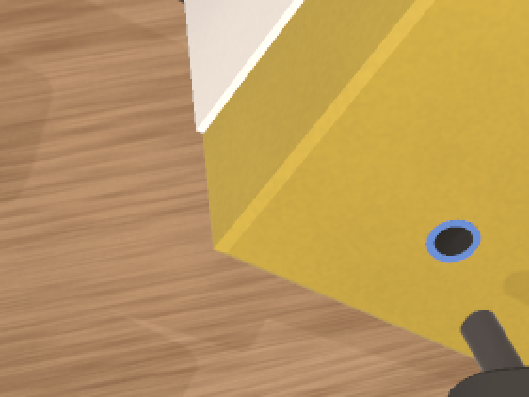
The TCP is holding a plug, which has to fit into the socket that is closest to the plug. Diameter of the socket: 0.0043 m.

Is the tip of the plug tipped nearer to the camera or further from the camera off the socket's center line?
Nearer

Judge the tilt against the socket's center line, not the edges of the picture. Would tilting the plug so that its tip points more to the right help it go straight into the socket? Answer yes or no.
yes

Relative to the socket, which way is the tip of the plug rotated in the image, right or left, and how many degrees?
Left, 11 degrees

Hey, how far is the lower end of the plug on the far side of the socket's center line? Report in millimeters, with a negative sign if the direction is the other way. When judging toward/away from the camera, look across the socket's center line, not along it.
0
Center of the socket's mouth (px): [453, 241]
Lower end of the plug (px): [475, 320]
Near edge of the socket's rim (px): [449, 227]
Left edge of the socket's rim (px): [434, 246]
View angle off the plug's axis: 53°

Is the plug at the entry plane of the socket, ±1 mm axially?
No
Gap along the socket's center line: 12 mm
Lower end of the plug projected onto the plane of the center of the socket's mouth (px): [453, 241]
